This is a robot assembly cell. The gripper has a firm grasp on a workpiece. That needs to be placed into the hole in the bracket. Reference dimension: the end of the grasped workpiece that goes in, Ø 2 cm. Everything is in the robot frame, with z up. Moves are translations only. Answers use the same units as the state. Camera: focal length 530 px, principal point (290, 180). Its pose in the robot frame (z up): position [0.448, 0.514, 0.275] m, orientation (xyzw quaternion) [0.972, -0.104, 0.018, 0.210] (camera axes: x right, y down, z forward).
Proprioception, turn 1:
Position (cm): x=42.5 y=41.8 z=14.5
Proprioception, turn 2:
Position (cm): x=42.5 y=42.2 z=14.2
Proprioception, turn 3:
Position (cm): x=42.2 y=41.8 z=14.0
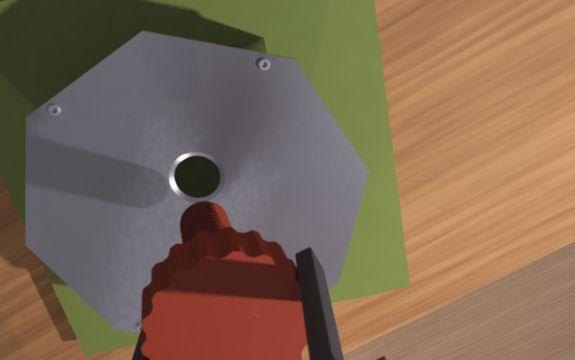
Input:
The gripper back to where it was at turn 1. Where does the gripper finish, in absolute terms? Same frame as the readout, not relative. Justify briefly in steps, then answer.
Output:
Now at x=42.2 y=41.8 z=14.0
Move by x=0.3 y=0.0 z=0.5
x: 42.2 + 0.3 = 42.5
y: 41.8 + 0.0 = 41.8
z: 14.0 + 0.5 = 14.5
=> x=42.5 y=41.8 z=14.5
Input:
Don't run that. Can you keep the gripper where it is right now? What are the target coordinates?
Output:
x=42.2 y=41.8 z=14.0
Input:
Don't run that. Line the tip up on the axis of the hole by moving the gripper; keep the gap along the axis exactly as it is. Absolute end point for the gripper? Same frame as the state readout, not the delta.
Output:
x=42.0 y=42.8 z=14.0
